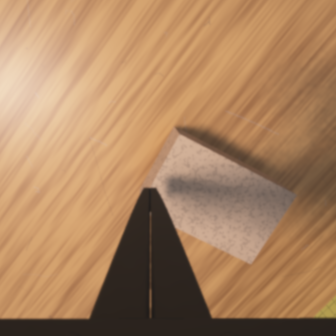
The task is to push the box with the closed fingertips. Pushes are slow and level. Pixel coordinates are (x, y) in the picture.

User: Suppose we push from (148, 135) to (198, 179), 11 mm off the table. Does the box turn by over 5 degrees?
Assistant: No
